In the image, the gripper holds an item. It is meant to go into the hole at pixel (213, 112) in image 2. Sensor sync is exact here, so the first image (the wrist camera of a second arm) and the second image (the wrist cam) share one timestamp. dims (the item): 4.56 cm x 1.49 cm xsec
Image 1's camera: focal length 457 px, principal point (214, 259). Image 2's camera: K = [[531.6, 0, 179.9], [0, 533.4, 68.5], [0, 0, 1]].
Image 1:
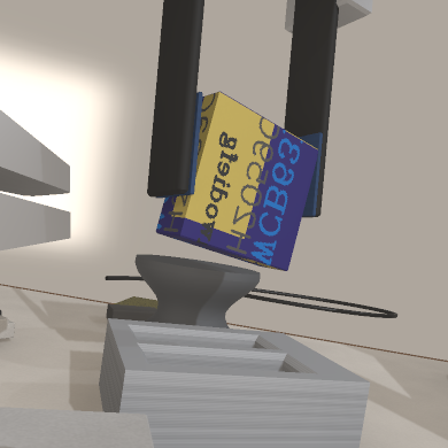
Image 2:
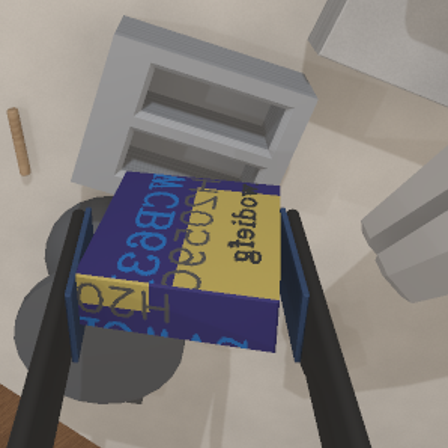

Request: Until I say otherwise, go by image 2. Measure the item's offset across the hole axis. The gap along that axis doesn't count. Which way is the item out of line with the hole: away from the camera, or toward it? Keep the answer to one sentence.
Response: It is out of line away from the camera.

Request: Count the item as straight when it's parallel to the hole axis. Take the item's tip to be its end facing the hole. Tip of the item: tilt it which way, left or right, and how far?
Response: 9° to the left

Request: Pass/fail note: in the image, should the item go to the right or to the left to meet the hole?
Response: To the right

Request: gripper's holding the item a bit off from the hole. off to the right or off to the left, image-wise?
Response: to the left

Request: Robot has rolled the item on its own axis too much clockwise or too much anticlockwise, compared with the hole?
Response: anticlockwise
